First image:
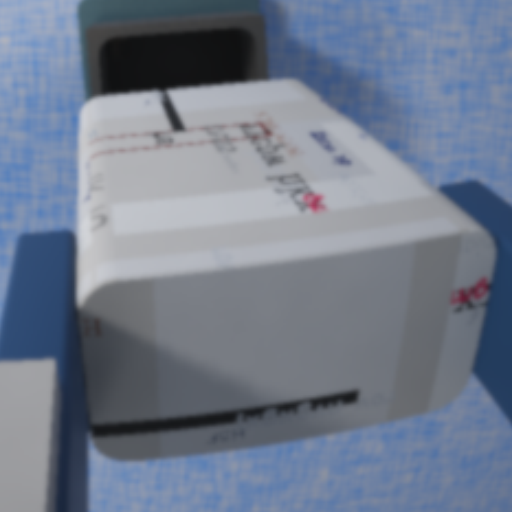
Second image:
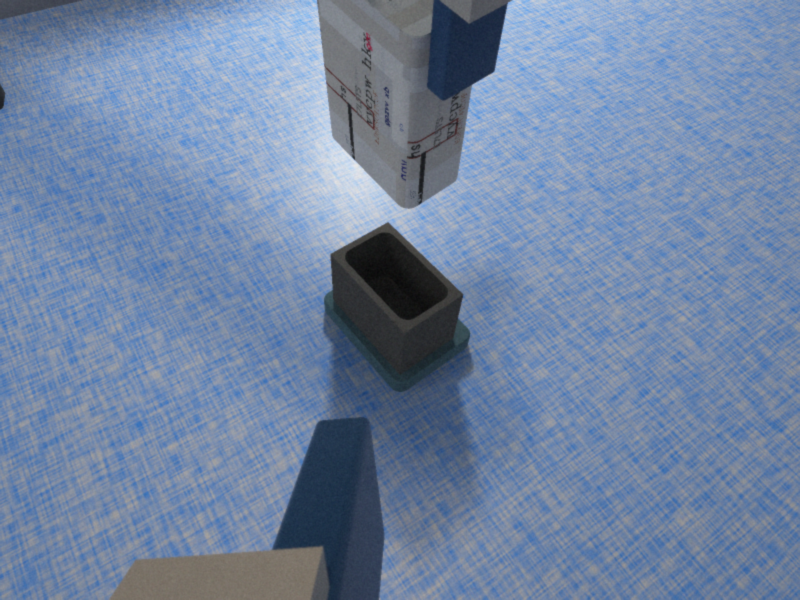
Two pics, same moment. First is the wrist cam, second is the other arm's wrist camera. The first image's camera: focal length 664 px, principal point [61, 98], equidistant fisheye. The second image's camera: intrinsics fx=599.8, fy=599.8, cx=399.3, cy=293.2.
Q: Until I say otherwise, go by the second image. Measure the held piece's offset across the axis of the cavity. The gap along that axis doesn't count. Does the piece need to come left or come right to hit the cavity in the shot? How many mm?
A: Right, 4.9 mm
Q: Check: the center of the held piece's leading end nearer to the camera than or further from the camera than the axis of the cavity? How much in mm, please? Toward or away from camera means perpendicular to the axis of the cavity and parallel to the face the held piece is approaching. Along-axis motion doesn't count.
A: 4.0 mm nearer
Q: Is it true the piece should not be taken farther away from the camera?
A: No
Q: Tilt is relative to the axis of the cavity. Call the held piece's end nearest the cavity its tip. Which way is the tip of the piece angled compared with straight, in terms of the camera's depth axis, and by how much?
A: Away from the camera, 8°
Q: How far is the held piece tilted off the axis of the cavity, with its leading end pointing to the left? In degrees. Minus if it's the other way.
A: -1
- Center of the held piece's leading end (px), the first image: [199, 149]
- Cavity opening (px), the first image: [179, 77]
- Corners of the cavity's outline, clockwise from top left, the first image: [96, 38], [255, 25], [260, 116], [104, 128]
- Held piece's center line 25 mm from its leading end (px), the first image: [219, 188]
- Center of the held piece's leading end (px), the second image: [393, 154]
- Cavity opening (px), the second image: [395, 273]
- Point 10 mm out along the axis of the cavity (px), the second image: [396, 262]
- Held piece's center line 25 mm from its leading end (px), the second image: [394, 112]
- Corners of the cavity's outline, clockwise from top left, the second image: [340, 255], [387, 228], [453, 293], [405, 324]
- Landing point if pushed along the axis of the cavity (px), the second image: [386, 278]
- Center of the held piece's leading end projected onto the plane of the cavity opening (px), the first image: [180, 94]
